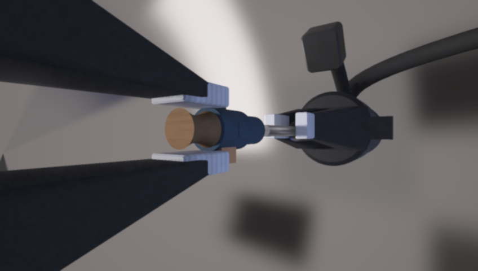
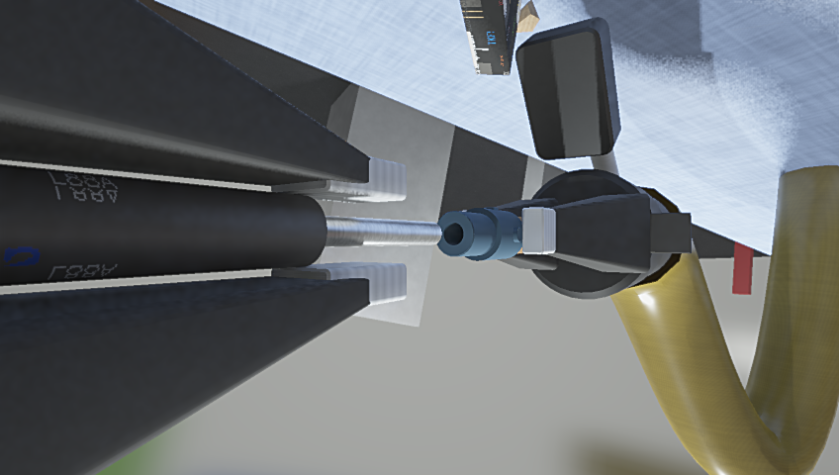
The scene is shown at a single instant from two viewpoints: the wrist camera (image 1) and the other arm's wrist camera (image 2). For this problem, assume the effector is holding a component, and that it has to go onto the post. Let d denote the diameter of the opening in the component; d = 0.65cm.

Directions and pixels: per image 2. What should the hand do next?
It's lined up and straight, so push it straight on.
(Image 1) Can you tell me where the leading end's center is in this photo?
[253, 130]
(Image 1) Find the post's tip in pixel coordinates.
[264, 130]
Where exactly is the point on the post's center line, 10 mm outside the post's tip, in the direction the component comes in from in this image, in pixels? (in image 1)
[254, 130]
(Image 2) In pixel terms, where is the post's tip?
[431, 233]
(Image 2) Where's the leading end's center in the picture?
[453, 233]
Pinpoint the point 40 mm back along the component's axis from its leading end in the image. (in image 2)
[510, 235]
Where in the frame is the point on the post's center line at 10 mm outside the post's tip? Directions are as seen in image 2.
[451, 233]
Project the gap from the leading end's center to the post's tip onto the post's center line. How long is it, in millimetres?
11.4 mm
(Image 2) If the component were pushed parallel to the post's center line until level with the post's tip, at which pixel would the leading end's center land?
[431, 233]
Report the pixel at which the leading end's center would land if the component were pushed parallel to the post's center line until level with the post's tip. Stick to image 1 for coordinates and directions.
[264, 130]
